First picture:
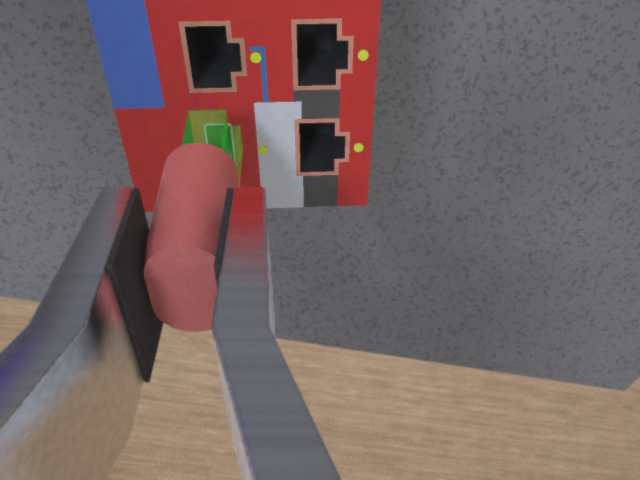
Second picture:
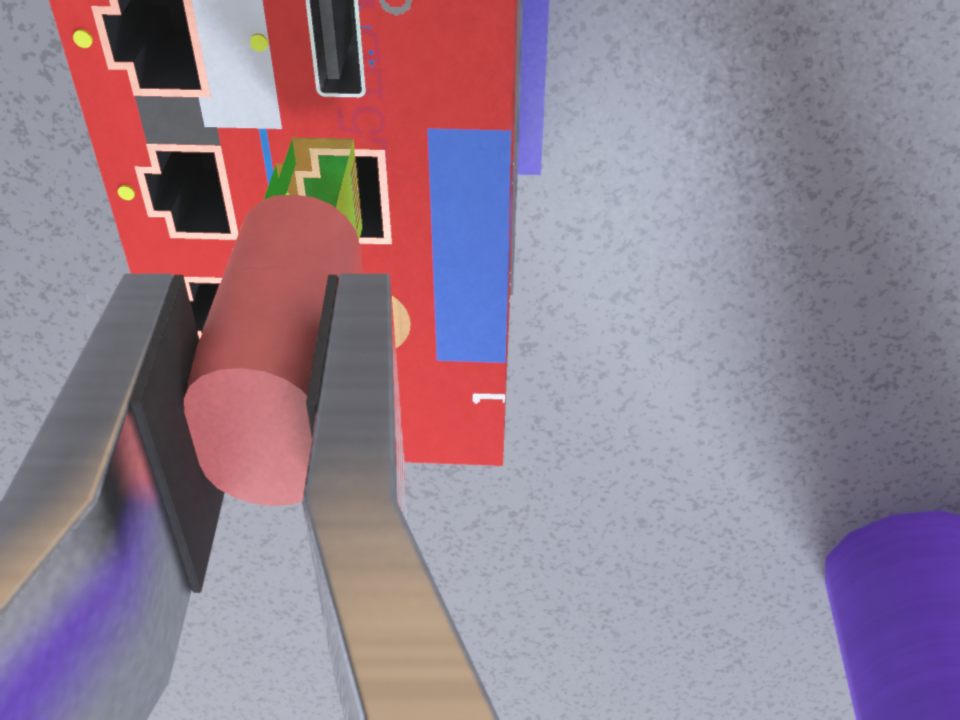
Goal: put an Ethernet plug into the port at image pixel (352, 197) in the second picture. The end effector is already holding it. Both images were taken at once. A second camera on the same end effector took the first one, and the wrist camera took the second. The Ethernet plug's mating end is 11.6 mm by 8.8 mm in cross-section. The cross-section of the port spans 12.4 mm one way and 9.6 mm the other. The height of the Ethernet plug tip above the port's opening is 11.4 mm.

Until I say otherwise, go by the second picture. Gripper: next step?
Move the Ethernet plug 3.1 mm right and 9.3 mm away from the camera. Then slide it straight in.
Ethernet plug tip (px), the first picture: (211, 137)
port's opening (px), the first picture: (209, 58)
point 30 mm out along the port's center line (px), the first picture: (192, 150)
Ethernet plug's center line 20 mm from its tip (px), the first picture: (201, 206)
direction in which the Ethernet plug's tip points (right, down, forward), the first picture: [-0.05, -0.67, 0.74]
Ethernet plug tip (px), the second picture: (328, 182)
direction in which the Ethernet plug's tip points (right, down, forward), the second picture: [0.05, -0.69, 0.72]
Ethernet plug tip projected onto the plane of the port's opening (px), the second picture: (343, 128)
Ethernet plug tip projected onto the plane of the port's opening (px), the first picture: (216, 104)
